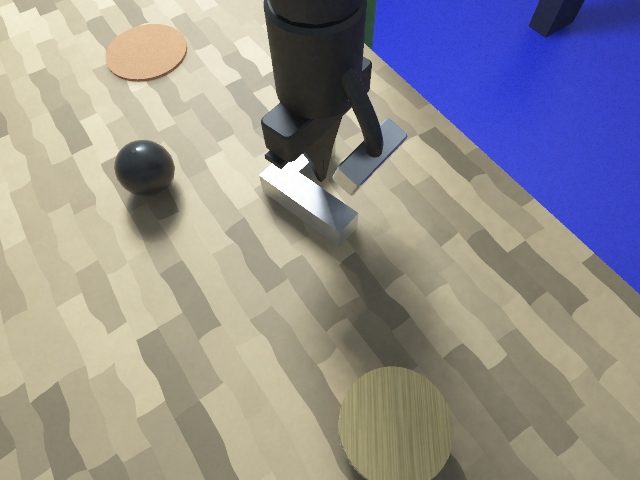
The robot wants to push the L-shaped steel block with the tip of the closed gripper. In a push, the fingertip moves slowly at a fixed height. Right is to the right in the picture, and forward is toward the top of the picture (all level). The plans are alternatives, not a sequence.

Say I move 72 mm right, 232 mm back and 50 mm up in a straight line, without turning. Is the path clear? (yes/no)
no

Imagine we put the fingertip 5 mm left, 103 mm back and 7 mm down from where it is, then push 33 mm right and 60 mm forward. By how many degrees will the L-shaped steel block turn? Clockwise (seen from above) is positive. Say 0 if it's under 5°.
-27

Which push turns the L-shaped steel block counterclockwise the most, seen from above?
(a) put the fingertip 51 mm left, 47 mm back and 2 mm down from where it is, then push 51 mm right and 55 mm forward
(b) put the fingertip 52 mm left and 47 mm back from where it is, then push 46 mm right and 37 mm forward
(b)

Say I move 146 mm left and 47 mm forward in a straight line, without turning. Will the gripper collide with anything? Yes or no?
Yes

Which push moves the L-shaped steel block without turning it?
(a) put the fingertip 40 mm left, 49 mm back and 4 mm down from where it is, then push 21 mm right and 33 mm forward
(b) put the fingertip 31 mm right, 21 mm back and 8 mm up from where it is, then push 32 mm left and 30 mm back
(a)

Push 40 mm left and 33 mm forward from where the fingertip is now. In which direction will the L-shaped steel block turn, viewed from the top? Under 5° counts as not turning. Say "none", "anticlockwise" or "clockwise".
anticlockwise
